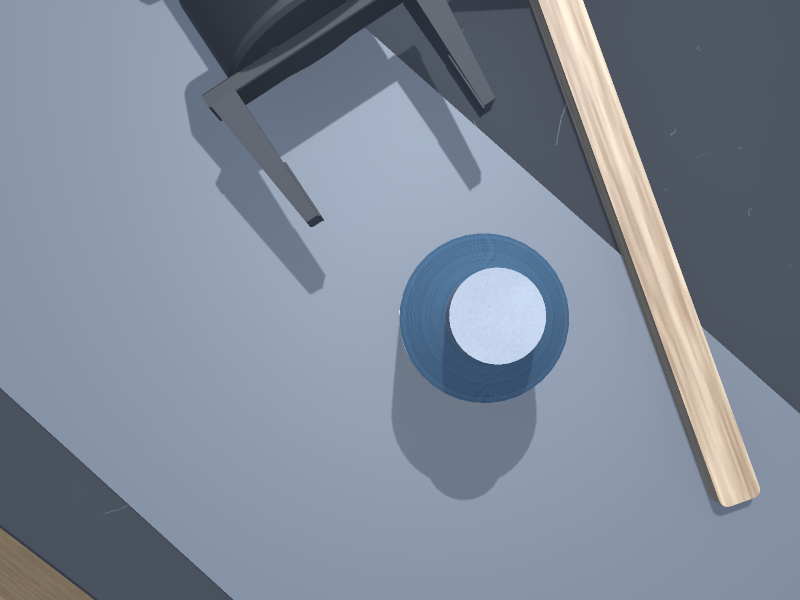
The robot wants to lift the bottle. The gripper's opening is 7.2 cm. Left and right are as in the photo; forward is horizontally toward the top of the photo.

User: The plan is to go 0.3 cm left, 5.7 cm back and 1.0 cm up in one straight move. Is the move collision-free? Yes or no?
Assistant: No
